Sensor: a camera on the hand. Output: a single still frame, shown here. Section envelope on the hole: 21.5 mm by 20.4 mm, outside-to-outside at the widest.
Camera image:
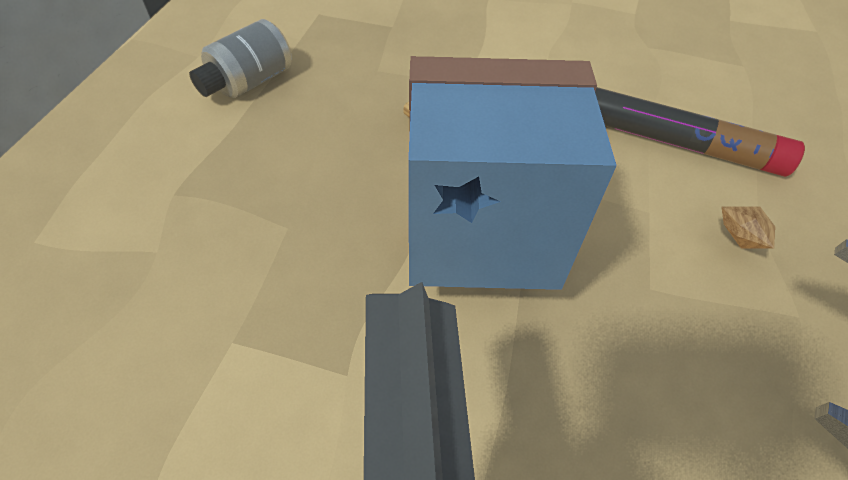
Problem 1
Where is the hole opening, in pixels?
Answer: (463, 200)

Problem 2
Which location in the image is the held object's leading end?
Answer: (407, 304)

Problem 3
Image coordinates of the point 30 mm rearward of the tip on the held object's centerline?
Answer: (413, 441)

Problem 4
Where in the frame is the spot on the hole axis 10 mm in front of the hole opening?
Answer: (464, 226)

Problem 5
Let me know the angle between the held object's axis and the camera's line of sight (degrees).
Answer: 59°

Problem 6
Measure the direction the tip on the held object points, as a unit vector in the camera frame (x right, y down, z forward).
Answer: [-0.06, -0.78, 0.63]

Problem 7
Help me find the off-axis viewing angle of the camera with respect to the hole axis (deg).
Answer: 49°

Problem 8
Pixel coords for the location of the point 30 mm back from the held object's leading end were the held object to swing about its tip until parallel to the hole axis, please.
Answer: (401, 442)

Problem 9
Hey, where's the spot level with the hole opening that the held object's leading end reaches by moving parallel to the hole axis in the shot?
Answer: (412, 164)

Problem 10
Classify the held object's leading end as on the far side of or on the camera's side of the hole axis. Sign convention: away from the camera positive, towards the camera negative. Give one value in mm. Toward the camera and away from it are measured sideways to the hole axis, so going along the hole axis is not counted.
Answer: -15.4

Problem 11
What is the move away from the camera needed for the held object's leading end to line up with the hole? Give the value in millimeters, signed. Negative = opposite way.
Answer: 15.4

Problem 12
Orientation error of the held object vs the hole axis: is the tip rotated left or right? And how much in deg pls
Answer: left, 4°

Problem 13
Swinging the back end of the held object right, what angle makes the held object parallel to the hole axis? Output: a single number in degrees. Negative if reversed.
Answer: -4

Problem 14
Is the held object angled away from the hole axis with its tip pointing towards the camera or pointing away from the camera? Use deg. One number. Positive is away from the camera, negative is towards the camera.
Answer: 1

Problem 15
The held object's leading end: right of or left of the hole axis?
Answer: left

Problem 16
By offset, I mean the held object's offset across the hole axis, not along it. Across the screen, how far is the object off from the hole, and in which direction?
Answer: 14.7 mm to the left
